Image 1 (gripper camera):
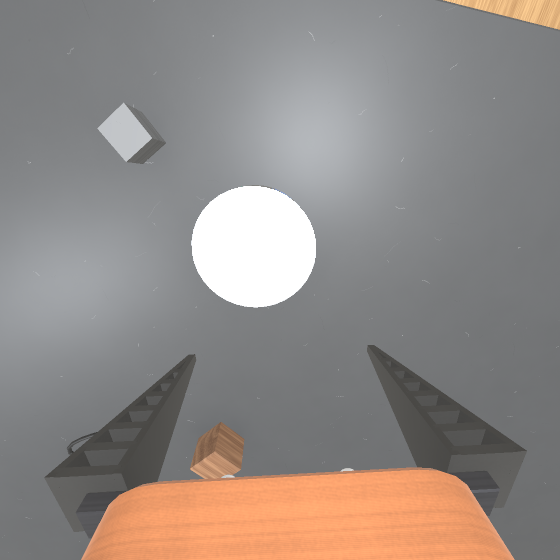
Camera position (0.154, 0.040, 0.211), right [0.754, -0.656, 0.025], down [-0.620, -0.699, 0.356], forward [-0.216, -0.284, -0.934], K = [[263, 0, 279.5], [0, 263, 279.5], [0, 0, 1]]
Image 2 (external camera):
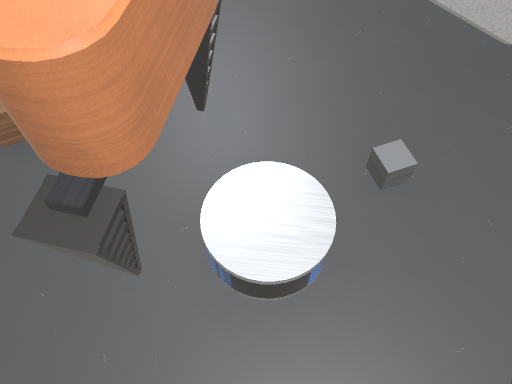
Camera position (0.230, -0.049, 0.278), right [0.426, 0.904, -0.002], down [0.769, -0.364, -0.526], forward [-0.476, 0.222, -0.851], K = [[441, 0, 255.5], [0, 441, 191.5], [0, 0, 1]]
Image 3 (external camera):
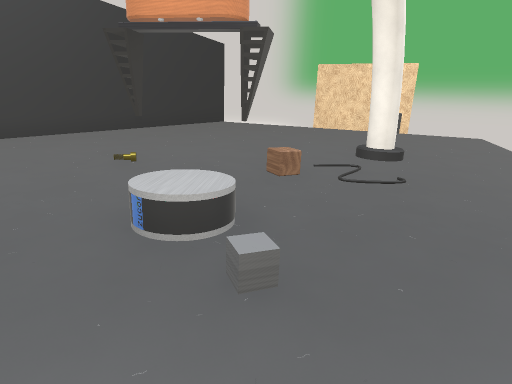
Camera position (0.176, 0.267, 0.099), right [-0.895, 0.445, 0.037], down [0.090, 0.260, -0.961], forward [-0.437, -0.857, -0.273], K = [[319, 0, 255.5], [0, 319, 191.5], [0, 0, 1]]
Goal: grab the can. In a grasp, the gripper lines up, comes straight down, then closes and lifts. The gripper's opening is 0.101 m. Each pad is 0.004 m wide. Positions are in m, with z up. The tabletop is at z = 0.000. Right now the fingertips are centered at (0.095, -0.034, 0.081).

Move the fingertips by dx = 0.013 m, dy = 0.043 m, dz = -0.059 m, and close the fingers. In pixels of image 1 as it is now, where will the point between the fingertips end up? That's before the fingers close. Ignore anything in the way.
(254, 257)

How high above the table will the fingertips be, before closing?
0.023 m

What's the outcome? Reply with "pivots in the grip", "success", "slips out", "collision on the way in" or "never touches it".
success
